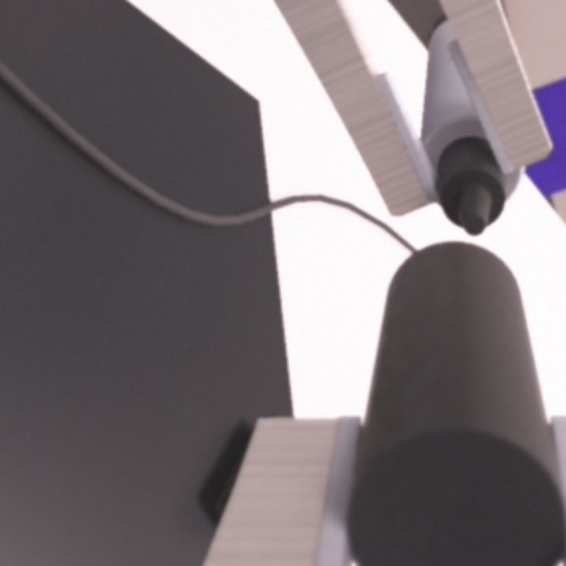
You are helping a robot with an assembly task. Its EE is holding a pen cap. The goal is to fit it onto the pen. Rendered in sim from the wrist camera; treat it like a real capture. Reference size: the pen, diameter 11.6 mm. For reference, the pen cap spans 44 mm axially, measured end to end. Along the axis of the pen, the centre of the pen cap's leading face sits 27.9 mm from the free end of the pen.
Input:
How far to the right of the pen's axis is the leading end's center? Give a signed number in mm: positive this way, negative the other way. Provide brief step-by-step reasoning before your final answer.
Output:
Leading end at [453, 304], pen at [474, 226]
Gap along the axis ≈ 27.9 mm
Pushed straight on, it lands at [452, 212]
Its miss has a component of 21.1 px left
Scale that way ≈ 6.77 px/mm
Offset = 21.1 / 6.77 = 3.1 mm
Answer: -3.1

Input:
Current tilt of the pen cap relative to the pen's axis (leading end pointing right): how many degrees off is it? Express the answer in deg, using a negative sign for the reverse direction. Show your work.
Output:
Leading end at [453, 304]
30 mm back along its center line: [455, 434]
If it were straight, that would be at [455, 470]
The difference has a component of 1.7 px right
At about 11.33 px/mm, that's 1.7 / 11.33 = 0.2 mm
Its back end leans asin(0.2 / 30) = 0° that way
Answer: 0

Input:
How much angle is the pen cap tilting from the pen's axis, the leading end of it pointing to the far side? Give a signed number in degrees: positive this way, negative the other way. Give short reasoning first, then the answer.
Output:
Leading end at [453, 304]
30 mm back along its center line: [455, 434]
If it were straight, that would be at [455, 470]
The difference has a component of 34.2 px to the near side
At about 9.39 px/mm, that's 34.2 / 9.39 = 3.6 mm
Its back end leans asin(3.6 / 30) = 7° that way, so its leading end points to the far side
Answer: +7

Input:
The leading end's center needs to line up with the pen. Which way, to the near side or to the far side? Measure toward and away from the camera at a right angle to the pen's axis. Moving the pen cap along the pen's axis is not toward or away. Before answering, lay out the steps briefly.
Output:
Leading end at [453, 304], pen at [474, 226]
Gap along the axis ≈ 27.9 mm
Pushed straight on, it lands at [452, 212]
Its miss has a component of 14.9 px to the near side
Scale that way ≈ 6.21 px/mm
Offset = 14.9 / 6.21 = 2.4 mm
Answer: far side
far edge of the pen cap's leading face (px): [456, 367]
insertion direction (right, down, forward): [0.02, -0.35, 0.94]
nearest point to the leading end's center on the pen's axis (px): [480, 321]
